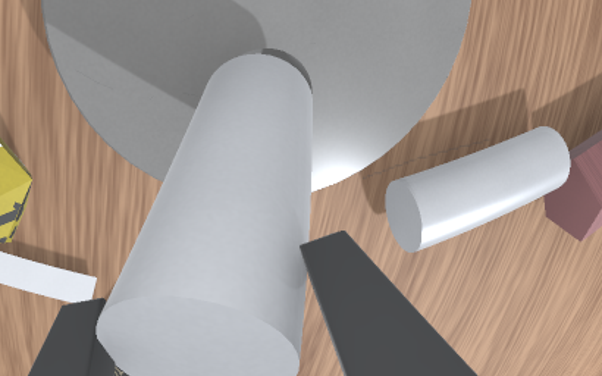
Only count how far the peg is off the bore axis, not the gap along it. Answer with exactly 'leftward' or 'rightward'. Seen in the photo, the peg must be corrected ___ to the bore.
rightward

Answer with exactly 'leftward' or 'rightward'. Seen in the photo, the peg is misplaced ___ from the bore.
leftward

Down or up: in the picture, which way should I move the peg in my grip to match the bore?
down

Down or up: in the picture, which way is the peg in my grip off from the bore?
up

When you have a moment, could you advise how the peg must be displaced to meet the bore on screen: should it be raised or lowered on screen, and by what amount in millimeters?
Lowered, 1.9 mm

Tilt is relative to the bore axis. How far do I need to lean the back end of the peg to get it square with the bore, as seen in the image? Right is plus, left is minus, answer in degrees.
20°

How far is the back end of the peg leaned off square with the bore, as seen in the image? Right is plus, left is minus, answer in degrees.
-20°

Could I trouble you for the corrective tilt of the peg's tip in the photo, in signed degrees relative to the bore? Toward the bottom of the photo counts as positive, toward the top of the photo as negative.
+8°
